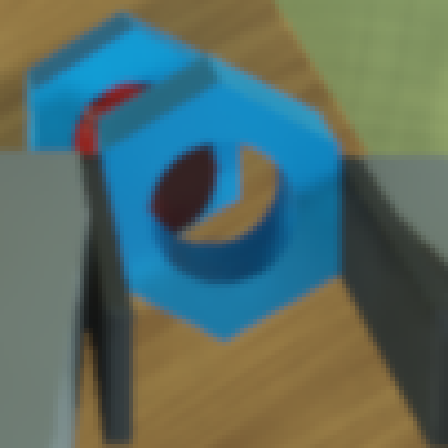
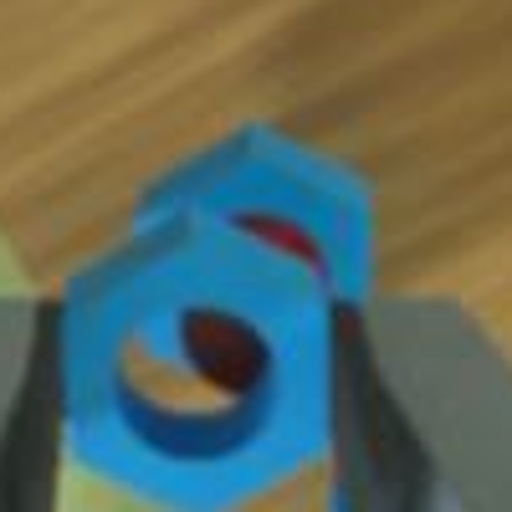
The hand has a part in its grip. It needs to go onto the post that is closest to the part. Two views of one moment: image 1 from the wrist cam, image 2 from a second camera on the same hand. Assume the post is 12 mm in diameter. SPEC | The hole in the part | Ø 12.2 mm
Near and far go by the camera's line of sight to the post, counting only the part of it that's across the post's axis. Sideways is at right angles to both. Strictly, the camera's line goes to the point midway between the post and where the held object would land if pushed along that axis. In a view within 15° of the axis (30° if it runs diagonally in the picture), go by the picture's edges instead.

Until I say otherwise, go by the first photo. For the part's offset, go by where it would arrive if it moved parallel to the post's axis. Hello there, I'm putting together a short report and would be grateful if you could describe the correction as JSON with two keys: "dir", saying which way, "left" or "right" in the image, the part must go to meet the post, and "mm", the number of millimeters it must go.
{"dir": "left", "mm": 4.2}

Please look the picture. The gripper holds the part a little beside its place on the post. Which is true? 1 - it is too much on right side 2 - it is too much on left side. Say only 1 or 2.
1

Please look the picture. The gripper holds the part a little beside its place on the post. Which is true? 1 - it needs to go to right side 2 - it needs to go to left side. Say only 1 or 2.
2

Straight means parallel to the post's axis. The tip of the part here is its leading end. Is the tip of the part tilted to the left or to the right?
The tip is tilted to the right.

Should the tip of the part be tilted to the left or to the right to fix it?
The tip should be tilted to the left.

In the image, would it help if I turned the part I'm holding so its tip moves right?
No
